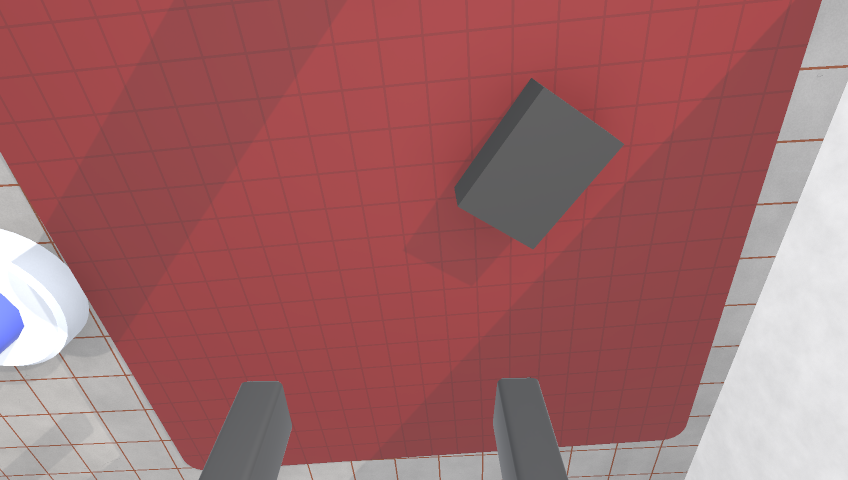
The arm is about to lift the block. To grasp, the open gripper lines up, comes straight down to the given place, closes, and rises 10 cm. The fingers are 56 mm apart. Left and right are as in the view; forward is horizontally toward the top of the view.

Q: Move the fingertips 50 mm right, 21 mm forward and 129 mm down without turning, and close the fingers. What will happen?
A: A finger hits the block on the way in.

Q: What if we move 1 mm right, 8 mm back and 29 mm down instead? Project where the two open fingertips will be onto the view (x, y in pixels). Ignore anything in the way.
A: [317, 346] and [481, 344]
